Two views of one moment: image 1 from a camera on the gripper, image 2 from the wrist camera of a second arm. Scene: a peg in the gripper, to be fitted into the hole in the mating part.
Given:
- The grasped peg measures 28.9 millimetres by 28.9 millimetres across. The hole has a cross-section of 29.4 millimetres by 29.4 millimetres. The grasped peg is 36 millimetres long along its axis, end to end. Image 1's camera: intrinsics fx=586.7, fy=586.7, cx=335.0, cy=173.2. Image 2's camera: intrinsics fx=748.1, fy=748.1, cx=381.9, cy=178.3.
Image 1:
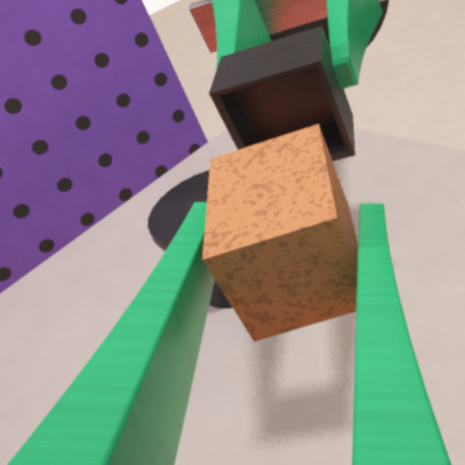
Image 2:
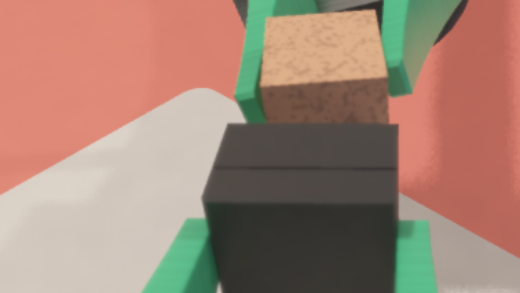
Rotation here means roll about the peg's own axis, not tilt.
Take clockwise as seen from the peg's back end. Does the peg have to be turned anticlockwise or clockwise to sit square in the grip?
clockwise

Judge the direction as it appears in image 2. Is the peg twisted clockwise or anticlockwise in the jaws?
clockwise

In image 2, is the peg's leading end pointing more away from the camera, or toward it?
toward
